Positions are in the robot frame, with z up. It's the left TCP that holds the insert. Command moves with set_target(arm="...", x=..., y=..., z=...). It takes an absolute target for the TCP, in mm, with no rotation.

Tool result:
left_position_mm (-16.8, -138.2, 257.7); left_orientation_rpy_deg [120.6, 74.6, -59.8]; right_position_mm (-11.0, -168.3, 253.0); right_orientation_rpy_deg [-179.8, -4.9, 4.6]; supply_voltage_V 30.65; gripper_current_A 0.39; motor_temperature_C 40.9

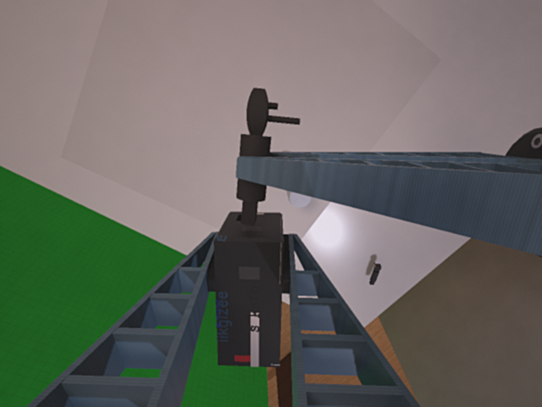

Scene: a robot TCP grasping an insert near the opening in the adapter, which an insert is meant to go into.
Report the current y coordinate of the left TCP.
-138.2
